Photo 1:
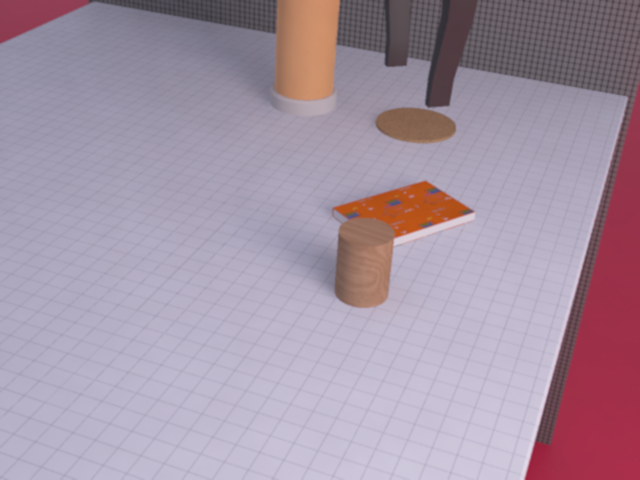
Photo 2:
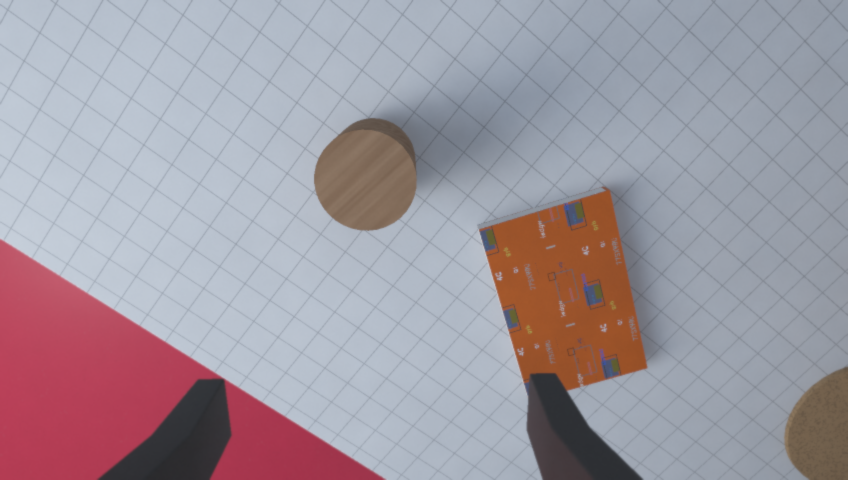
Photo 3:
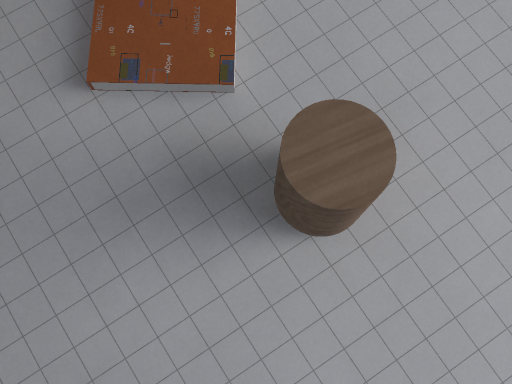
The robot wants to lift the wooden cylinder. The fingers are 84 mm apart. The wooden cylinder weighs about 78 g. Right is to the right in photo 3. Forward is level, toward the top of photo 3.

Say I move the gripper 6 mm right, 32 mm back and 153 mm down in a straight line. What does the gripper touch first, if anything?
Nothing
